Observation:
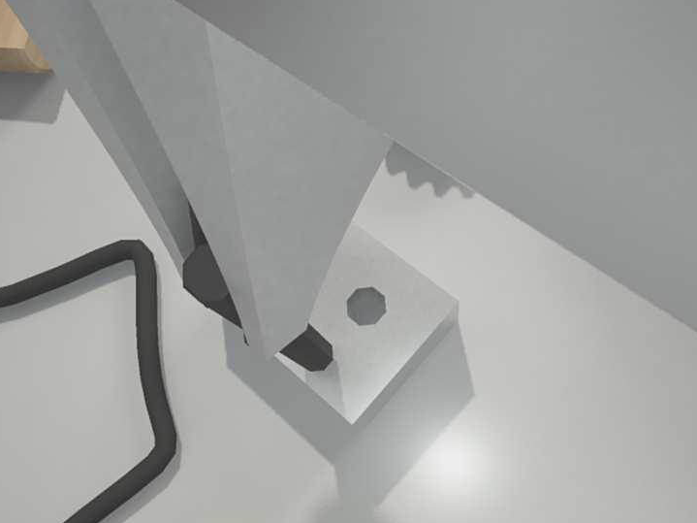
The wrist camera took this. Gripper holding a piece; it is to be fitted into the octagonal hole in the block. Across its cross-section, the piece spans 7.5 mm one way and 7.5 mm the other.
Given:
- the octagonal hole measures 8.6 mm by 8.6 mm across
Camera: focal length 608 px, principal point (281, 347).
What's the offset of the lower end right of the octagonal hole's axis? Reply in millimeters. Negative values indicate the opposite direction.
-10.8
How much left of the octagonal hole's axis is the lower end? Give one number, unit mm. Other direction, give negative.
+10.8
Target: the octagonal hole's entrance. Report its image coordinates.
(366, 306)
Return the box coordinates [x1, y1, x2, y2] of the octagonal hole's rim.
[346, 287, 386, 325]
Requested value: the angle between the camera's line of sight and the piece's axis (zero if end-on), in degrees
16
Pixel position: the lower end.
(316, 354)
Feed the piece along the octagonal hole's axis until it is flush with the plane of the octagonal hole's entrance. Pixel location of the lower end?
(319, 356)
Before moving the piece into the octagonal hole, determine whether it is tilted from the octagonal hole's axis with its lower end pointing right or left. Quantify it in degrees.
0°
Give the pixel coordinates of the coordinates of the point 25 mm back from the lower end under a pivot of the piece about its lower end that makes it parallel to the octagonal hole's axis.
(287, 331)
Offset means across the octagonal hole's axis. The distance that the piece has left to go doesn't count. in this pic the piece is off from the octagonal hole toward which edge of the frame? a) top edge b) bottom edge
b
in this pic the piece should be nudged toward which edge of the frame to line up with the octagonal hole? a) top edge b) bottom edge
a
